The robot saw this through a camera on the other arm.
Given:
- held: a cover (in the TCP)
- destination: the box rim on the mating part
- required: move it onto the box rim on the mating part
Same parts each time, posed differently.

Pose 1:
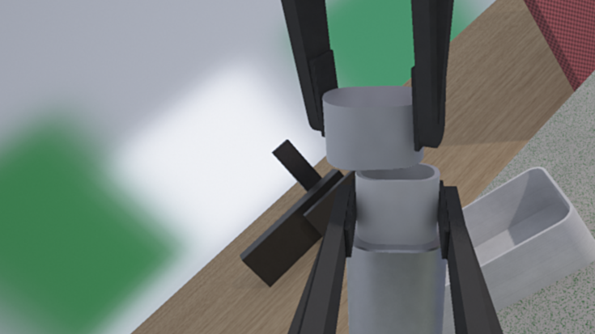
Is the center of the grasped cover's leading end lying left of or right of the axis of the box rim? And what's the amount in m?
Left, 0.0074 m
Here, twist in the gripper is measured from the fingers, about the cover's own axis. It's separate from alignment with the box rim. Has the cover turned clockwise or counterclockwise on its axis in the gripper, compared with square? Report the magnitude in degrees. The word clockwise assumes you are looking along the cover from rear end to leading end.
Counterclockwise, 31°
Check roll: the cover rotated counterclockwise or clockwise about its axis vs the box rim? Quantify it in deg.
Counterclockwise, 8°
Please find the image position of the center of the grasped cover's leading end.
x=375, y=155
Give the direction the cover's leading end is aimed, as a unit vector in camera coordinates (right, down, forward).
[0.00, 0.89, 0.45]

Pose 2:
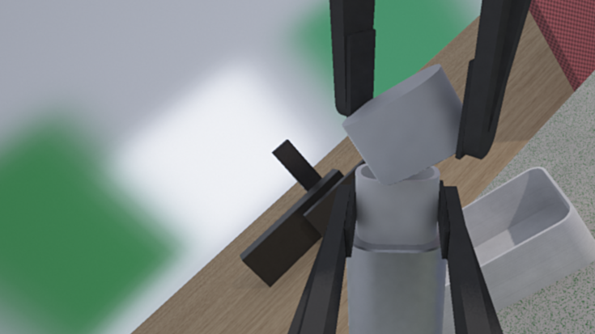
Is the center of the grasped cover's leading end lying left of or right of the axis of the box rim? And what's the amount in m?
Right, 0.0087 m
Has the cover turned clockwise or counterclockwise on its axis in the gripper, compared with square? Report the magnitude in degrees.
Counterclockwise, 32°
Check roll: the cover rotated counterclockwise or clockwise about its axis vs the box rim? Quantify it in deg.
Clockwise, 7°
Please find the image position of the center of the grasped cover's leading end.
x=426, y=155
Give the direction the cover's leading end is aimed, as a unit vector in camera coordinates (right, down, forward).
[0.52, 0.80, 0.28]

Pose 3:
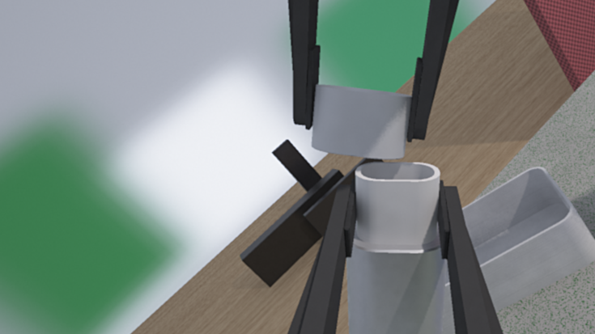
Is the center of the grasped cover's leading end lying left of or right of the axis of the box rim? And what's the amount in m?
Left, 0.0132 m
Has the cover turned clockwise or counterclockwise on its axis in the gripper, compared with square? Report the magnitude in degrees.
0°
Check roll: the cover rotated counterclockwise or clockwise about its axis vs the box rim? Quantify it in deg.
0°
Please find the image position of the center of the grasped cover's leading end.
x=357, y=150
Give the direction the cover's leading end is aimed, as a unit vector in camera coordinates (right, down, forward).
[-0.12, 0.97, 0.23]

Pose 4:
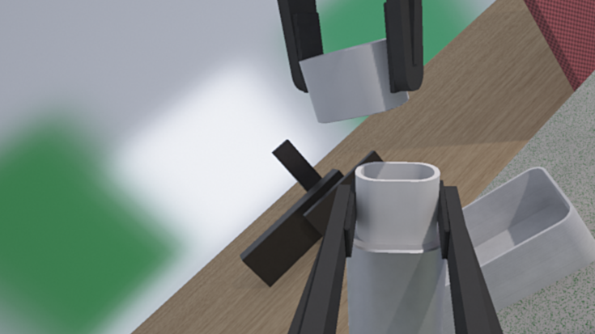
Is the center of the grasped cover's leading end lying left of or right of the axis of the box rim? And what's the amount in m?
Left, 0.0114 m
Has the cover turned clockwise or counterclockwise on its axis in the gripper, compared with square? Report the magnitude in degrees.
Counterclockwise, 14°
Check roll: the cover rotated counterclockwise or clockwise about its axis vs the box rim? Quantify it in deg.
Clockwise, 15°
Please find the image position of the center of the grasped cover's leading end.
x=362, y=110
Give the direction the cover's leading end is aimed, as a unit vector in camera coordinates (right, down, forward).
[0.25, 0.92, 0.31]

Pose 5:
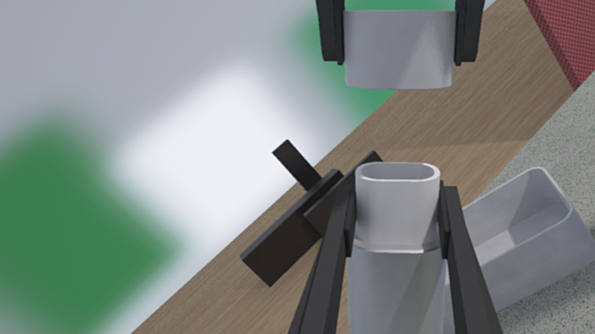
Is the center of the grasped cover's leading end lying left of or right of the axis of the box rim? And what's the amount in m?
0.0000 m
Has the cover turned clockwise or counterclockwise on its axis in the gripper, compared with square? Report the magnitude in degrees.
0°
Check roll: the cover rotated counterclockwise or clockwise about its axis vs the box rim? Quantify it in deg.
0°
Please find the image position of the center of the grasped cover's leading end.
x=398, y=83
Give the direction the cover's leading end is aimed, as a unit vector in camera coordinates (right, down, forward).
[0.00, 0.93, 0.36]

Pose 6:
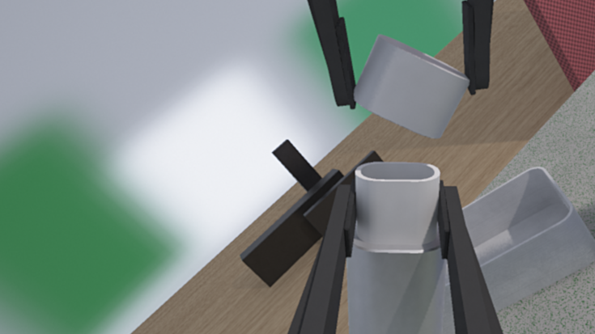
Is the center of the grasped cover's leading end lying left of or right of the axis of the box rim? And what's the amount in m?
Left, 0.0005 m
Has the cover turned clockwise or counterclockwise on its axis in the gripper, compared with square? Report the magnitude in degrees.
0°
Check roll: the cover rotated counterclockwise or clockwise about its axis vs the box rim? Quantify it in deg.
0°
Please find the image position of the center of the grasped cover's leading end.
x=396, y=115
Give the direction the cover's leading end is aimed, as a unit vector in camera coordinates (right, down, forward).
[-0.42, 0.84, 0.35]

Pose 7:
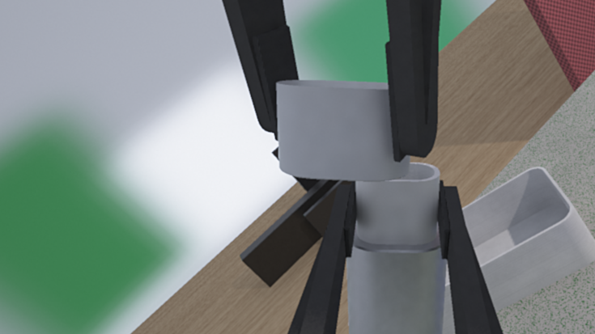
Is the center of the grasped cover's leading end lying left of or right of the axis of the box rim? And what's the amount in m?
Left, 0.0147 m
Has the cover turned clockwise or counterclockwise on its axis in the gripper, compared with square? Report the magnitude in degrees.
Counterclockwise, 23°
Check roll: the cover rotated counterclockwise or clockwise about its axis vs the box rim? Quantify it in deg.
Clockwise, 2°
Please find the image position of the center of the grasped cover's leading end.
x=345, y=168
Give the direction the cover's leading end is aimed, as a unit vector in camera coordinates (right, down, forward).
[-0.03, 0.96, 0.26]

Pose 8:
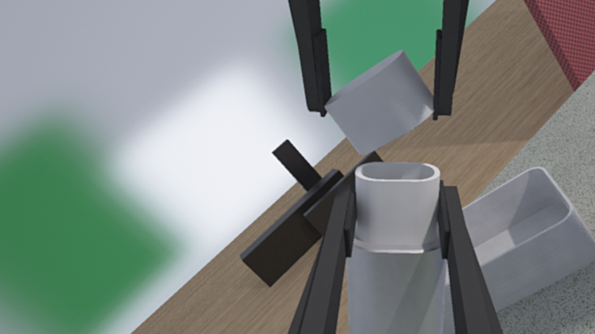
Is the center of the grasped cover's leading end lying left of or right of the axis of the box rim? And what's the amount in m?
Left, 0.0003 m
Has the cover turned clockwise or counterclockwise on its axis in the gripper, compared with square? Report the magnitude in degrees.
Clockwise, 8°
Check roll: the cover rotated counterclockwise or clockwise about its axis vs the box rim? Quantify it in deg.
Clockwise, 14°
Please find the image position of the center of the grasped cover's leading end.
x=397, y=128
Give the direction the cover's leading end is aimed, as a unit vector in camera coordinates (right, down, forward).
[0.57, 0.77, 0.30]
